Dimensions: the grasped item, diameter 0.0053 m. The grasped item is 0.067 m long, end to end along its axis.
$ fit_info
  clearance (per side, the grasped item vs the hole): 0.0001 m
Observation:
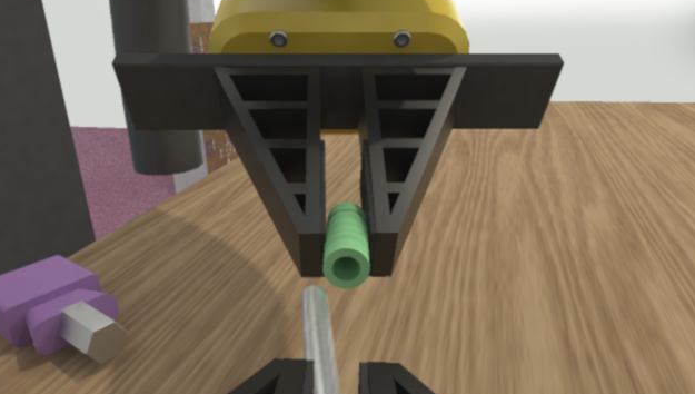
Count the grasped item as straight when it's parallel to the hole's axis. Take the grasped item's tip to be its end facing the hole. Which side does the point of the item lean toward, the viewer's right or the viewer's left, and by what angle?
The viewer's left, 7°
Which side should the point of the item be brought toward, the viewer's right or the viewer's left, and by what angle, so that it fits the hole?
The viewer's right, 7°
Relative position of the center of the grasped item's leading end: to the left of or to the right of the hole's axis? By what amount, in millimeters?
6.0 mm left
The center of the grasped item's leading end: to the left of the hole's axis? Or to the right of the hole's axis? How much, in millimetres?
6.0 mm left
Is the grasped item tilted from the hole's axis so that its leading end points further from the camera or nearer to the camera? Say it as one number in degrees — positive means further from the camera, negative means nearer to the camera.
-2
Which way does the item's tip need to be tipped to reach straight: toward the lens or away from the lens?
Away from the lens, by 2°.
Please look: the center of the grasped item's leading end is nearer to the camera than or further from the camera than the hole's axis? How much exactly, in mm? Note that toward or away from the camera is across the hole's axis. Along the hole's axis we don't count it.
5.9 mm further
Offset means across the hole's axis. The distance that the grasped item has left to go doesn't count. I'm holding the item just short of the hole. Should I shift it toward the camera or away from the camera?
I should shift it toward the camera.
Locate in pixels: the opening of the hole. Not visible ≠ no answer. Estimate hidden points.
(346,268)
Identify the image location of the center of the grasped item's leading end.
(314,295)
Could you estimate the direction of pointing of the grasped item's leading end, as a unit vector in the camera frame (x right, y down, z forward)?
[-0.10, -0.45, 0.89]
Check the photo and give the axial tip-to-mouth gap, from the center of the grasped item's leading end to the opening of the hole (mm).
0.9
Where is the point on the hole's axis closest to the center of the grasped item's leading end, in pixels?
(346,271)
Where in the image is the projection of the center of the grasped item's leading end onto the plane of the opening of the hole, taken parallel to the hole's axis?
(314,292)
